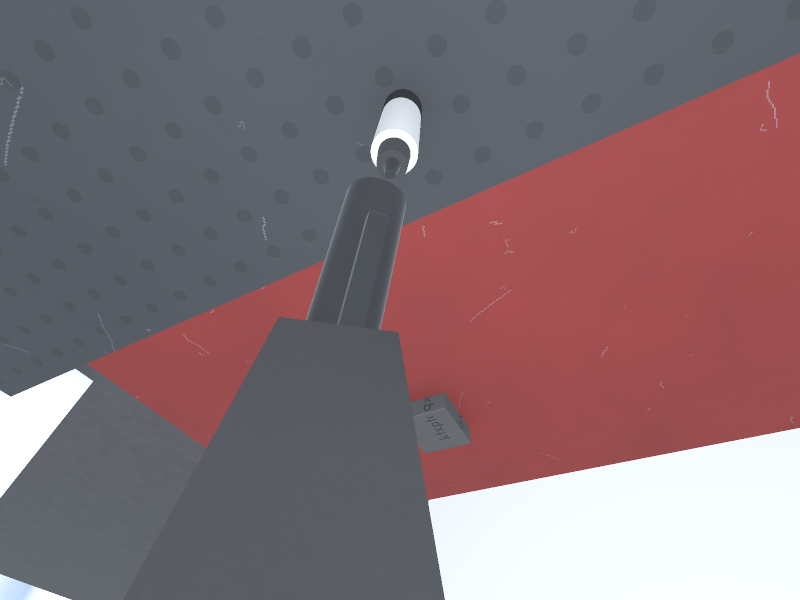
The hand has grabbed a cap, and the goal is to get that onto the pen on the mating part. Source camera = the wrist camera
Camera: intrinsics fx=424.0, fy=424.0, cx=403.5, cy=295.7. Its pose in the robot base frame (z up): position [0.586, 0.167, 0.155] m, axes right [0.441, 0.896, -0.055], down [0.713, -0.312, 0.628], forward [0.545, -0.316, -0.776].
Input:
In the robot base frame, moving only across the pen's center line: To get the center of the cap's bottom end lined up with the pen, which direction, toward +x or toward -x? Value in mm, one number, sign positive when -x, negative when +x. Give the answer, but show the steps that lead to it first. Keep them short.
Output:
Move to the right ≈ 1.8 mm, along [0.63, 0.77, 0.00]
Move further from the camera ≈ 0.9 mm, along [0.77, -0.63, 0.00]
x: 1.8 × 0.63 + 0.9 × 0.77 = 1.8 mm
Answer: -1.8

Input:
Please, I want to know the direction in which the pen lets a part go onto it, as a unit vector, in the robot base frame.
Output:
[0.00, 0.00, -1.00]

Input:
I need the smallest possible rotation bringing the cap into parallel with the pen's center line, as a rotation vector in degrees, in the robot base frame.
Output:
[-14, -14, 0]

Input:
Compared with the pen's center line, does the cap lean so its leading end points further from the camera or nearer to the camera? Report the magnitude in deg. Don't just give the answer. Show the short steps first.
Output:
Leading end at (376, 199)
20 mm back along its center line: (356, 275)
If it were straight, that would be at (364, 250)
The difference has a component of 29.6 px further from the camera
At about 4.46 px/mm, that's 29.6 / 4.46 = 6.6 mm
Its tail end leans asin(6.6 / 20) = 19° that way, so its leading end points nearer to the camera
Answer: nearer, 19°

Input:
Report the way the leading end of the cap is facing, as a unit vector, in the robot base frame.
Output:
[-0.24, 0.23, -0.94]

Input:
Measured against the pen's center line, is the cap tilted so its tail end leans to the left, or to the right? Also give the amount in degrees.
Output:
left, 2°

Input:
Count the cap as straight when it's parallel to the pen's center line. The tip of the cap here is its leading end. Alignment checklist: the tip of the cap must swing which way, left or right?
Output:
left

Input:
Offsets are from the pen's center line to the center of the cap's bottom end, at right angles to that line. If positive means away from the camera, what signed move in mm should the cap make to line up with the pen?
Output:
+0.9 mm

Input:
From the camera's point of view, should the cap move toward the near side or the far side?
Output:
Toward the far side.

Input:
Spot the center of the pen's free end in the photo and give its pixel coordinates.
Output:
(390, 173)

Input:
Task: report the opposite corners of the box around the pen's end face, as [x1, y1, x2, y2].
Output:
[384, 168, 395, 179]

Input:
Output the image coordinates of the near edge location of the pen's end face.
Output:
(391, 168)

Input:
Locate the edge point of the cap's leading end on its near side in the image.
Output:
(380, 177)

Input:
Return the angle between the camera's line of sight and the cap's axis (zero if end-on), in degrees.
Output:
46°

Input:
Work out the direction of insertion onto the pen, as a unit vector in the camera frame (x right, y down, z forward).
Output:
[0.06, -0.63, 0.78]

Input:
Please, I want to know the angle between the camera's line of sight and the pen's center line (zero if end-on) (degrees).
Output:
23°

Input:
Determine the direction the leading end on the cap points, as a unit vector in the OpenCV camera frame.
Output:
[0.15, -0.84, 0.53]

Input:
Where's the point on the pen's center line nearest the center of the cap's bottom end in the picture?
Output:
(384, 205)

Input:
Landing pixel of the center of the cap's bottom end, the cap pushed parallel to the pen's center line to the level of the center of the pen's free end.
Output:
(383, 168)
